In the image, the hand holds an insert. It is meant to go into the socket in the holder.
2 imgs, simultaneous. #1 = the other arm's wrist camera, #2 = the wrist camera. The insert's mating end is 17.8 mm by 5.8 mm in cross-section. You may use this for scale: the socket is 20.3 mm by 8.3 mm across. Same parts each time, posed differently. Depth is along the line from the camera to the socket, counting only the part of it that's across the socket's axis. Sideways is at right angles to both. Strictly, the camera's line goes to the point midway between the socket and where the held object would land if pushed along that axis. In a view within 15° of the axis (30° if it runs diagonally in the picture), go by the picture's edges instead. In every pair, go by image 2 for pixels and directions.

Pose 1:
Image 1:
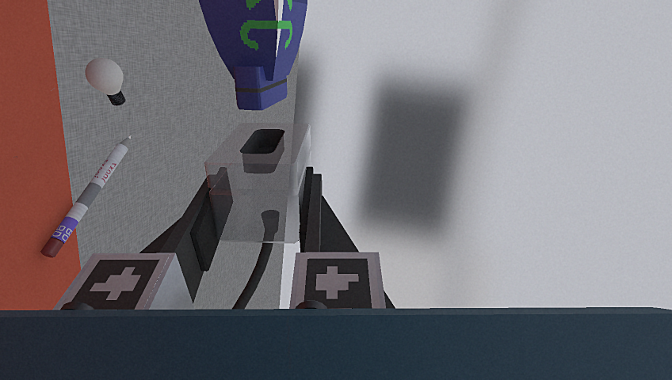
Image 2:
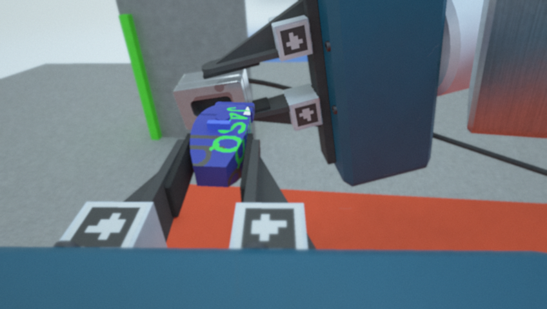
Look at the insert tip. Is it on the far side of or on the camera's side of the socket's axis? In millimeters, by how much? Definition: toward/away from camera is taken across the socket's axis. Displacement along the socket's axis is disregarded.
11.3 mm to the camera's side
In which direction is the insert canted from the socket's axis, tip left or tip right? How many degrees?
3° right
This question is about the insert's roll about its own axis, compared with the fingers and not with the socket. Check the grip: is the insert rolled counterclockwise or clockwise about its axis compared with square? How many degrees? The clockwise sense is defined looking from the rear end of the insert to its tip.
0°
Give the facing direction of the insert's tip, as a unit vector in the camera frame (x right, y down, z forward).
[0.07, -0.58, 0.81]

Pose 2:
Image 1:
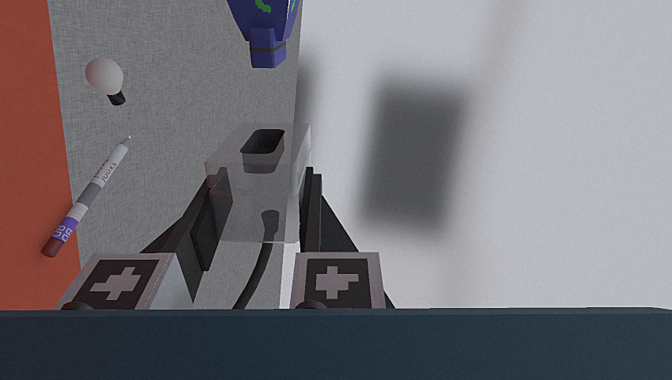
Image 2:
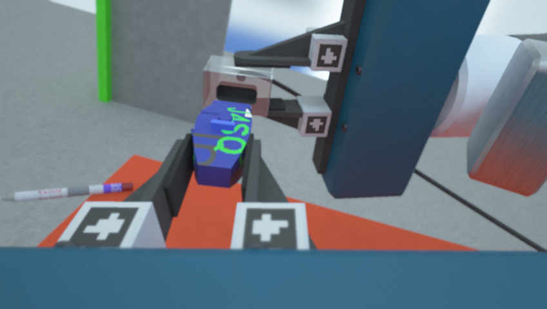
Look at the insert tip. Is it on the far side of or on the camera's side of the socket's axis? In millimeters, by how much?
3.3 mm to the camera's side
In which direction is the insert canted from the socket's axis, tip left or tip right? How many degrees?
0°
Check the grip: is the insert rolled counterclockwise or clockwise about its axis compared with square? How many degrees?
8° clockwise
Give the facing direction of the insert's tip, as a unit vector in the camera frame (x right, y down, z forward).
[0.01, -0.58, 0.81]

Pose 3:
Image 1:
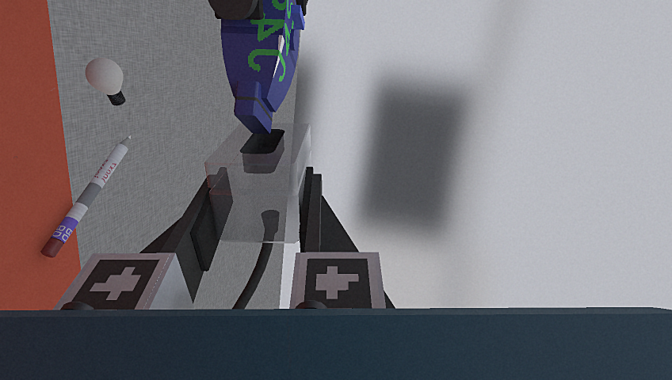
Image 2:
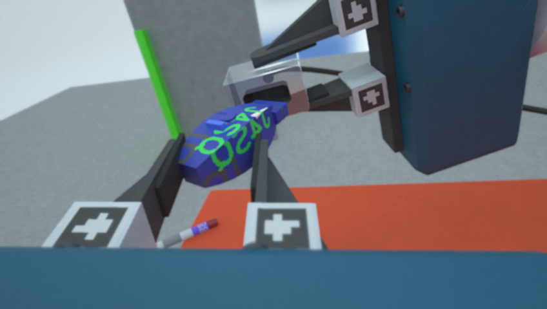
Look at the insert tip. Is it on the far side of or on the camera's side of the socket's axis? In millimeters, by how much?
1.4 mm to the far side
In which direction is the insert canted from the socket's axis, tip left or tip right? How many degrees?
33° right
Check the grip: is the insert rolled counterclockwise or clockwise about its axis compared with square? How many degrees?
16° counterclockwise
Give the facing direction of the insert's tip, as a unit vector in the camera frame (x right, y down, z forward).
[0.56, -0.57, 0.60]

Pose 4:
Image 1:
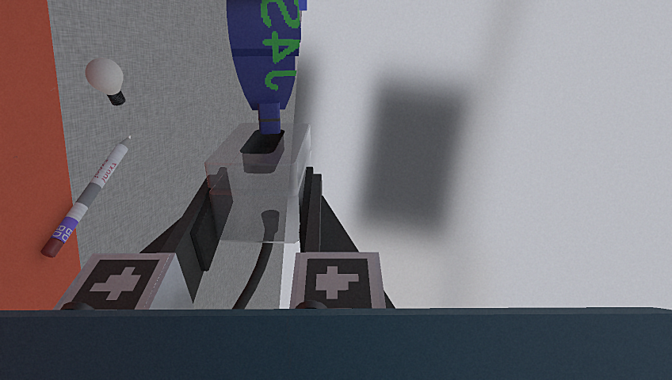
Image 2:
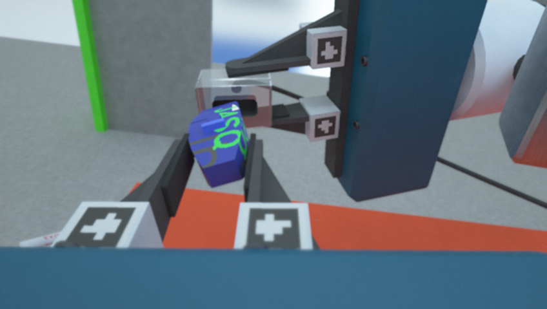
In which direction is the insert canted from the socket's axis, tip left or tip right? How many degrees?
5° left
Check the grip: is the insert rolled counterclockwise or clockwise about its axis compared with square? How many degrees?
13° counterclockwise
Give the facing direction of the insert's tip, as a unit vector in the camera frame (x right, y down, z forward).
[-0.16, -0.53, 0.83]

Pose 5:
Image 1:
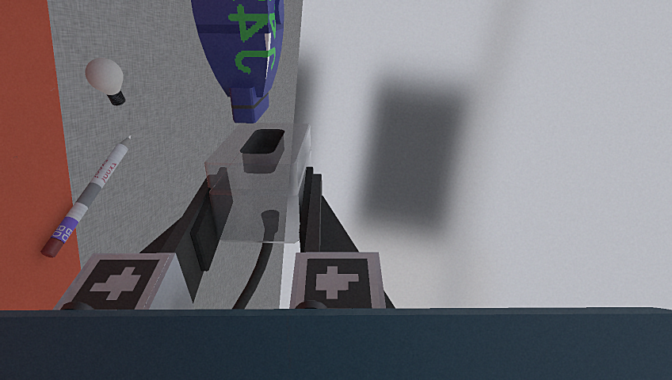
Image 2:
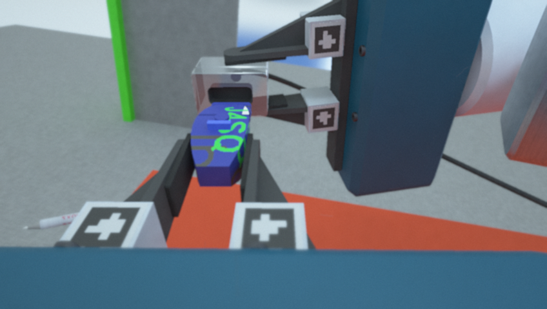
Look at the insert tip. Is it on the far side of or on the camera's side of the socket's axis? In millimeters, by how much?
1.5 mm to the far side
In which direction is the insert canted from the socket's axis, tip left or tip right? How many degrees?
0°
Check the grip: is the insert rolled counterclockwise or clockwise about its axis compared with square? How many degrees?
0°
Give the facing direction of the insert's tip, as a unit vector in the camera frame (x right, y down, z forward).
[0.01, -0.58, 0.81]
